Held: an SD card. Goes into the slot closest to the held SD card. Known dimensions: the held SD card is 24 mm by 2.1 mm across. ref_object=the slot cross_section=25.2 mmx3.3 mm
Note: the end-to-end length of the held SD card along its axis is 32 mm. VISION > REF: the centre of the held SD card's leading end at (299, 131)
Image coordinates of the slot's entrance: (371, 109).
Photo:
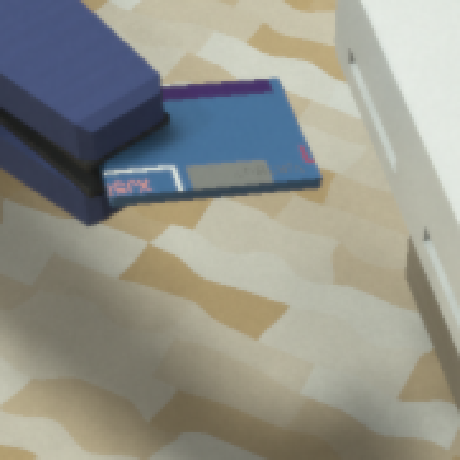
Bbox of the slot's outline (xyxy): [349, 48, 396, 172]
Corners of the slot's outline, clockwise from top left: (349, 48), (396, 157), (394, 172), (349, 63)
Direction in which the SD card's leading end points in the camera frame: [0.97, -0.07, 0.24]
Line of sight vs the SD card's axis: 73°
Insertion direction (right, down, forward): [0.98, -0.16, 0.15]
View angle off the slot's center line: 76°
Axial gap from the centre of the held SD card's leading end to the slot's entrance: 13 mm
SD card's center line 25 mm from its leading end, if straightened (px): (139, 158)
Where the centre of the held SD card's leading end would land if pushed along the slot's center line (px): (378, 117)
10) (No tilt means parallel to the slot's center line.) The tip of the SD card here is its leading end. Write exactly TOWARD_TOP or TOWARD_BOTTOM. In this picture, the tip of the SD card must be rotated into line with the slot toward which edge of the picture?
TOWARD_TOP
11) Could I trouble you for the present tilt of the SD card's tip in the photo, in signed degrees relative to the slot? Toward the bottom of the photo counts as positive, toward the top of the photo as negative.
+5°
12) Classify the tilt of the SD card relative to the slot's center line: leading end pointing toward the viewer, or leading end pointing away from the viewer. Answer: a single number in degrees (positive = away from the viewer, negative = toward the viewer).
6
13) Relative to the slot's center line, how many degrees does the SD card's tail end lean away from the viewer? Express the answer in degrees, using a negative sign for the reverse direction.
-6
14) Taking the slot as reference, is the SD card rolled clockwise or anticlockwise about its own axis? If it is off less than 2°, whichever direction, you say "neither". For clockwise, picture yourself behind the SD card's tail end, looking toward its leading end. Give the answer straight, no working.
Anticlockwise
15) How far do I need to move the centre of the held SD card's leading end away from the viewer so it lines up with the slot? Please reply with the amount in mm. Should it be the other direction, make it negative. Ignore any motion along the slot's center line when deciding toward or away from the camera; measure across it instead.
3
